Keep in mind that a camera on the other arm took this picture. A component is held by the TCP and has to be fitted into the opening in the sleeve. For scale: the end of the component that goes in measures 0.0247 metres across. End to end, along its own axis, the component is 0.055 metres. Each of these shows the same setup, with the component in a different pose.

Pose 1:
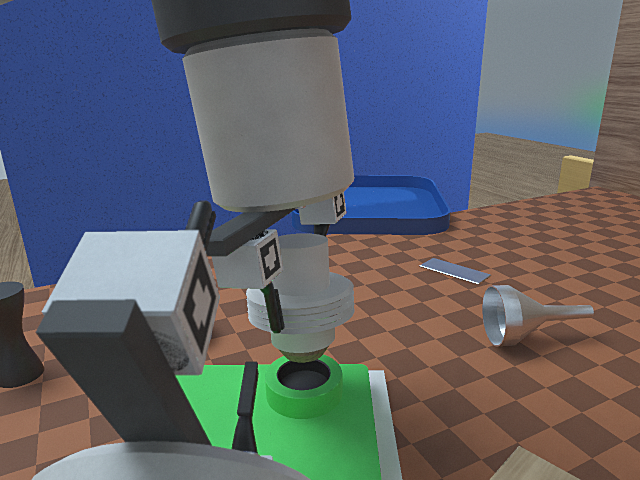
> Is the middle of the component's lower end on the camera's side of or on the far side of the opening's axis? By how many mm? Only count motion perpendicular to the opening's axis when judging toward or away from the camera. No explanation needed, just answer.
Camera's side, 4.0 mm
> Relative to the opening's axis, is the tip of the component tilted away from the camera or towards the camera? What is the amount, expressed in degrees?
Towards, 7°
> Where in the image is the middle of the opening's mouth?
(303,373)

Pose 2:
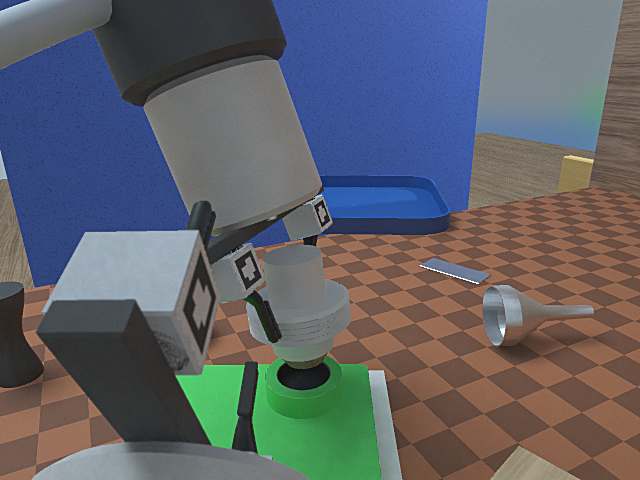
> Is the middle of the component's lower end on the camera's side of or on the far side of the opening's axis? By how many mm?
Far side, 3.9 mm
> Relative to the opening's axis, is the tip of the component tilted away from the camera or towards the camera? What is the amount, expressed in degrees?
Towards, 3°
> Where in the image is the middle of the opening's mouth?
(303,373)

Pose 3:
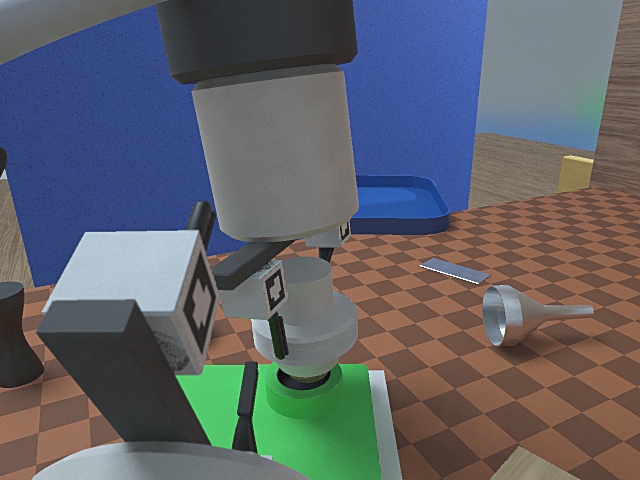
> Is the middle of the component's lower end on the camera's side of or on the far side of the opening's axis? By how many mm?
Camera's side, 1.1 mm
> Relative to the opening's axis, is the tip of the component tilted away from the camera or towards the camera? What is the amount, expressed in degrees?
Away, 2°
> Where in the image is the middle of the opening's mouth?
(303,373)

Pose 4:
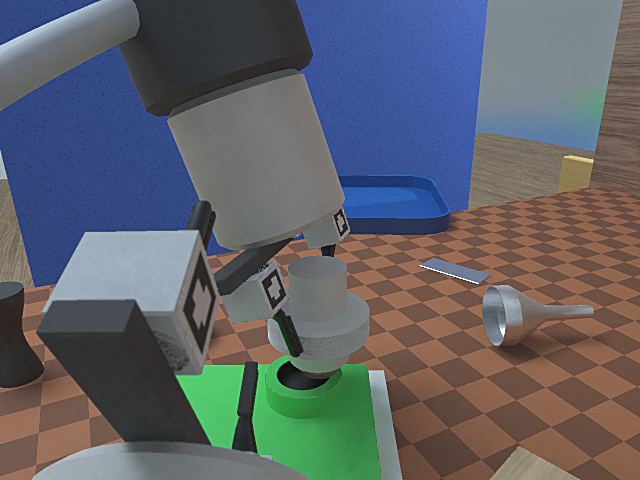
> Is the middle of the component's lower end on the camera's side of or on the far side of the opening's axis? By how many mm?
Far side, 3.8 mm
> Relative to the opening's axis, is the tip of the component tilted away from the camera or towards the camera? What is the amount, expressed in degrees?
0°
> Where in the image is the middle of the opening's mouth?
(303,373)

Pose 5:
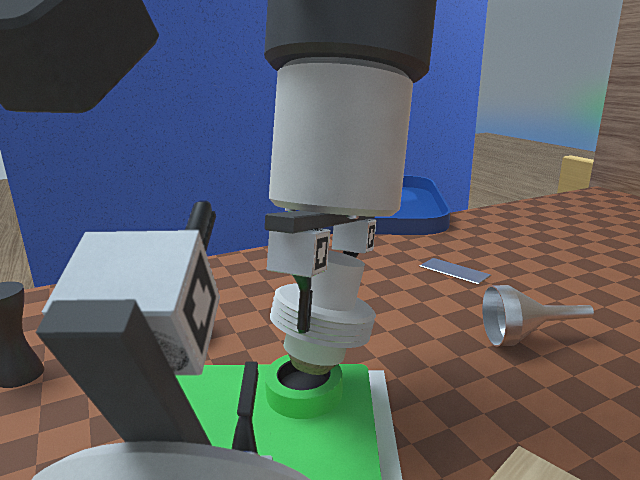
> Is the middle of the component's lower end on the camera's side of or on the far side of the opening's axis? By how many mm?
Camera's side, 1.5 mm
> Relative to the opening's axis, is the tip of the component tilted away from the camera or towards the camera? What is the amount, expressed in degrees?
Towards, 10°
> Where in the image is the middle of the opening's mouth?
(303,373)

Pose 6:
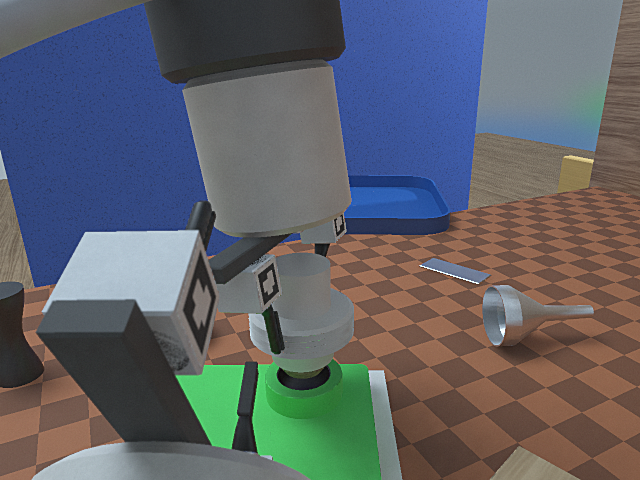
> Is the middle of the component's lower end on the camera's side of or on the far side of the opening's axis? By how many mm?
0.0 mm
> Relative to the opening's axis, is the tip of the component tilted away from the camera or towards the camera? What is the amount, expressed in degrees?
0°
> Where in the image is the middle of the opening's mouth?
(303,373)
